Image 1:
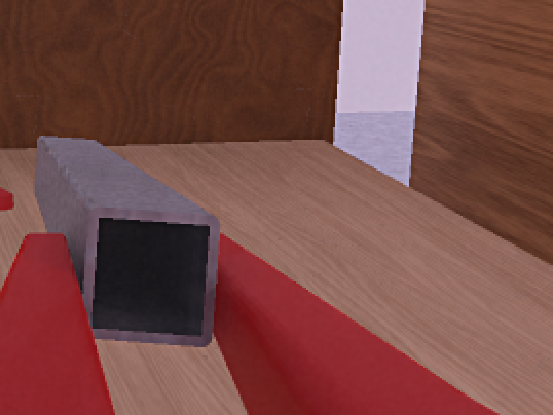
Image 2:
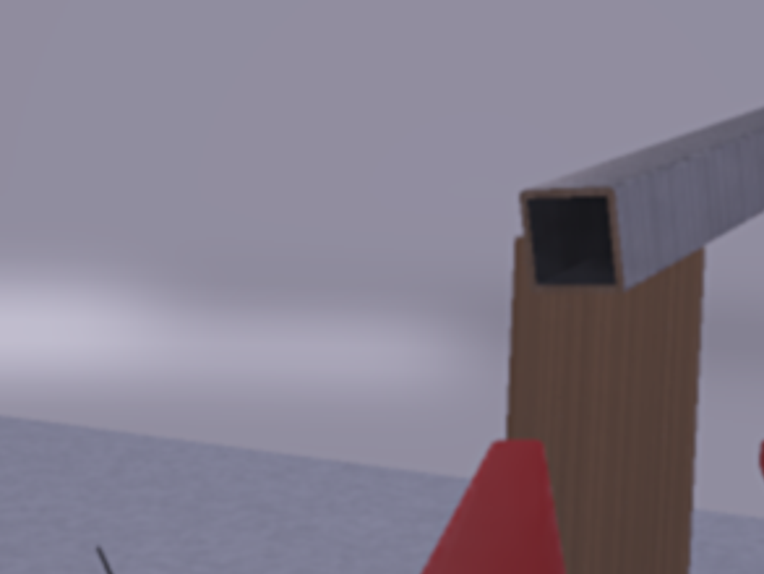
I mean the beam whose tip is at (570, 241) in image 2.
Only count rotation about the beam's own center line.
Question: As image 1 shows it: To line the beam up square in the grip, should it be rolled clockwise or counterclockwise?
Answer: Counterclockwise
